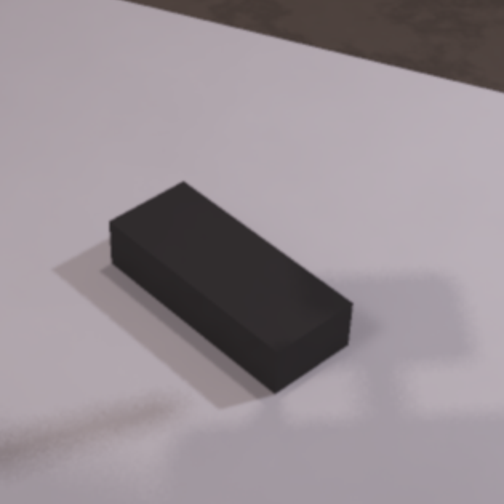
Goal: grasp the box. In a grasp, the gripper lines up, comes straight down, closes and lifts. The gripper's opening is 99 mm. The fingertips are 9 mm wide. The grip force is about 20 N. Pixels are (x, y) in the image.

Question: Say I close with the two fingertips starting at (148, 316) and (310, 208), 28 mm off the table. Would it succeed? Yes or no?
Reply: No
